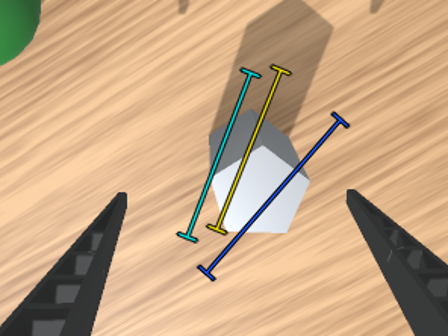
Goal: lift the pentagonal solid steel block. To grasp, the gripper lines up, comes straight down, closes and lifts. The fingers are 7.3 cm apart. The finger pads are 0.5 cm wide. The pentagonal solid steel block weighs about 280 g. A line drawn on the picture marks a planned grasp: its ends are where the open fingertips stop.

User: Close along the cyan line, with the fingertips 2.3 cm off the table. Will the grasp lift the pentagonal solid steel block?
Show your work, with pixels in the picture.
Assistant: Open fingertips: [187, 237] and [250, 73]
Way in: clear.
The fingers overlap it by 2.2 cm from their tips.
They meet a corner or a slope.
That's too steep for friction to hold.
Answer: No.
